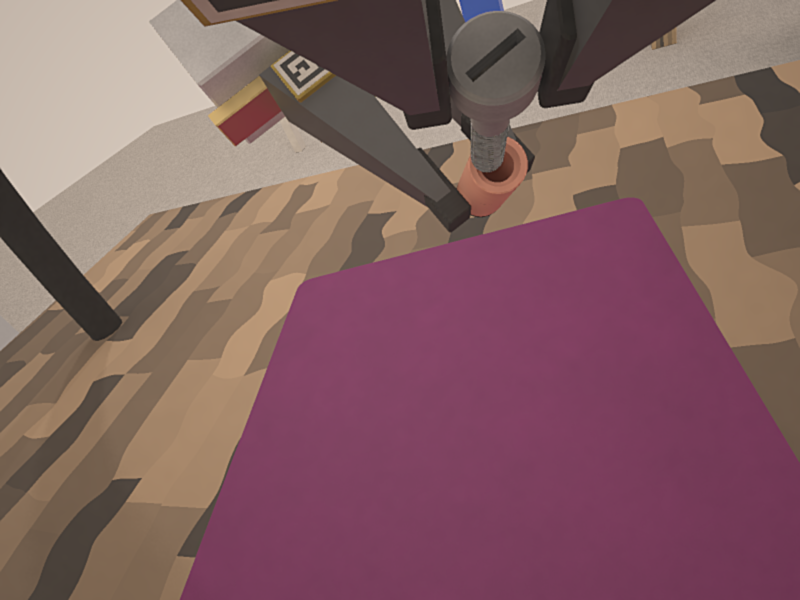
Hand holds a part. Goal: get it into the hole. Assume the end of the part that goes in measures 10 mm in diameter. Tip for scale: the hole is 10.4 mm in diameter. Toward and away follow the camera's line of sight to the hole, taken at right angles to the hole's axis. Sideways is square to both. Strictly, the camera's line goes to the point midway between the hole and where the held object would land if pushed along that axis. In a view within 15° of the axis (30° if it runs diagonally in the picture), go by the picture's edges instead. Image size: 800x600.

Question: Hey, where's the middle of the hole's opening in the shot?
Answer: [498, 164]

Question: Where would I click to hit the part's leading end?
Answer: [487, 156]

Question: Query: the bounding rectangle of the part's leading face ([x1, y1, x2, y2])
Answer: [471, 141, 503, 172]

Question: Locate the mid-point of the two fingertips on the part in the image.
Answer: [492, 89]

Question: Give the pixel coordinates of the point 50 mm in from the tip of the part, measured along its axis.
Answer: [493, 75]

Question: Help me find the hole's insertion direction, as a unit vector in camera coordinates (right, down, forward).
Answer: [0.00, 0.04, 1.00]

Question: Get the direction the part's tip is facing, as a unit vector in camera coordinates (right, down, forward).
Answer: [0.14, 0.07, 0.99]

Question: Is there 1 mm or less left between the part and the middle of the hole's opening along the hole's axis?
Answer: yes

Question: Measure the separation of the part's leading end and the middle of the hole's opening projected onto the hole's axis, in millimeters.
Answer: 0.7 mm

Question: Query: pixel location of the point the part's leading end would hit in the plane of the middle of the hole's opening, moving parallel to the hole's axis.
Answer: [486, 157]

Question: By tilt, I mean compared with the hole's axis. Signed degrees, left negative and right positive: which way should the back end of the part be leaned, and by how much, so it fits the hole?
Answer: +8°

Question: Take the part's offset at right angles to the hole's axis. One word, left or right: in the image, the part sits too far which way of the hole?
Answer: left

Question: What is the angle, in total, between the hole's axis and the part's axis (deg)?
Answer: 8 degrees
